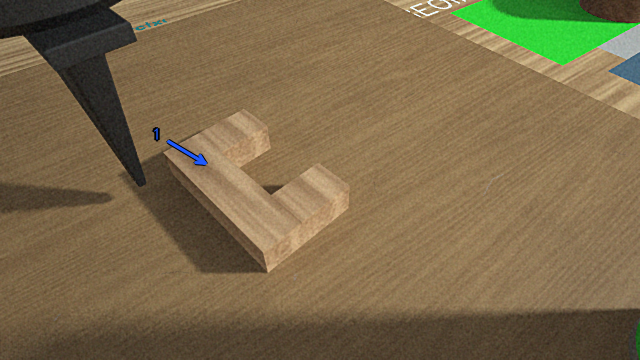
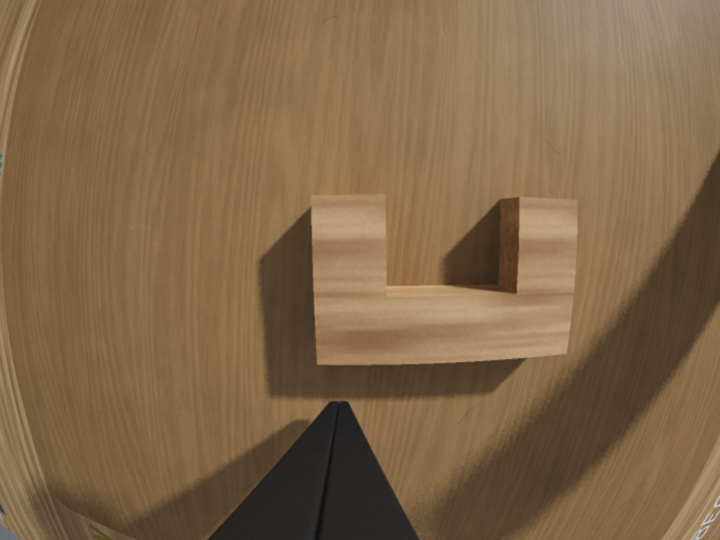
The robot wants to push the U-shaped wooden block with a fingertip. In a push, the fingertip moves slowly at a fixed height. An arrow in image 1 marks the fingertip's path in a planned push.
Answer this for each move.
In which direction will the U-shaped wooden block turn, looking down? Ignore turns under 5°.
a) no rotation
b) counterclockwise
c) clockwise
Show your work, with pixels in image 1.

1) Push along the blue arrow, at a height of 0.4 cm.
Center of mass: (247, 184)
Path: (168, 141) to (204, 163)
The line of the push goes through the center of mass.
That leaves almost no lever to turn it.
Answer: a
